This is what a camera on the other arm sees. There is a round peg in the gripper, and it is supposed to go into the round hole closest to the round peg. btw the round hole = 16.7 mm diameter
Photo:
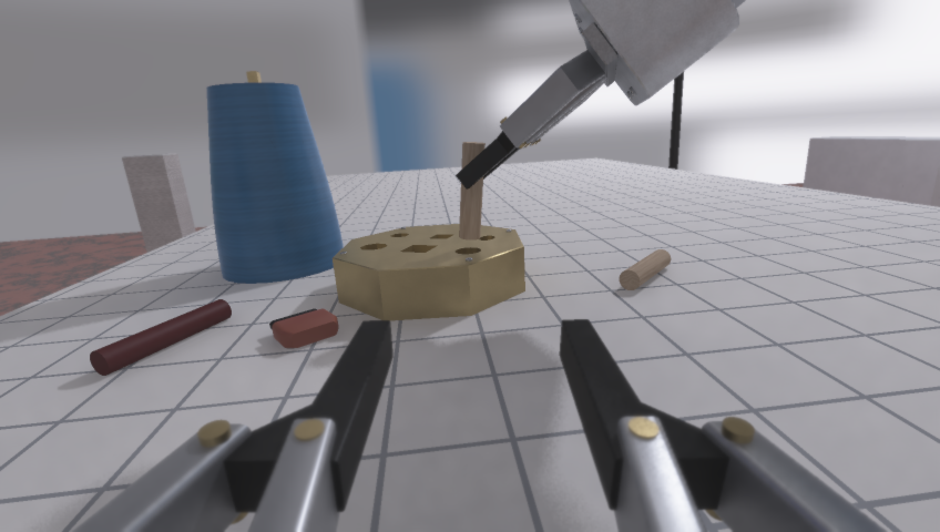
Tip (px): (469, 237)
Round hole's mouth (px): (468, 250)
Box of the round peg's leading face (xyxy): [458, 234, 480, 240]
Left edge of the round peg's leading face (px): (458, 236)
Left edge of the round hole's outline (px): (454, 251)
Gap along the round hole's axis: 8 mm
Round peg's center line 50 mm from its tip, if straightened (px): (464, 156)
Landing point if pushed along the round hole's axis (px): (470, 248)
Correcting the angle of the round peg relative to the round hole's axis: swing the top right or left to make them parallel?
Left
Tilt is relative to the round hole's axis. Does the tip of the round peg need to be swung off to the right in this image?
Yes.
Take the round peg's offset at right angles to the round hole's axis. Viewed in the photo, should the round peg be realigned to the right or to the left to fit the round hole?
Left
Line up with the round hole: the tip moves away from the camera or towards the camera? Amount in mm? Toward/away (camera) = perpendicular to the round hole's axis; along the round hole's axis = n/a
Hard to tell from this view: somewhere between 14 mm towards and 2 mm towards. I'd look again from closer, or from another side.
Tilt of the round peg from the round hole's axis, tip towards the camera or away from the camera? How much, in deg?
Away, 2 deg
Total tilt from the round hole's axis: 6 deg
